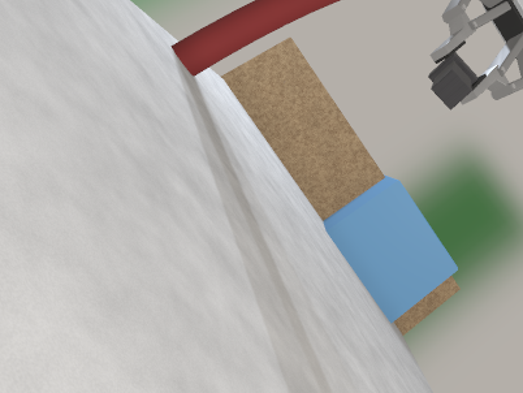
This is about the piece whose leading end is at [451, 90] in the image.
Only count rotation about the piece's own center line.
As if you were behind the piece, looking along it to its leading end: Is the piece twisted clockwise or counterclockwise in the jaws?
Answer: Clockwise

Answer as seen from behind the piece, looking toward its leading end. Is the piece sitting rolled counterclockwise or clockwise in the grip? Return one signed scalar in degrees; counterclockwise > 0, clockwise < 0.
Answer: -9.7

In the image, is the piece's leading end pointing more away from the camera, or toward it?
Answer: Toward

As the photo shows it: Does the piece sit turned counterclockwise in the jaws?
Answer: Yes
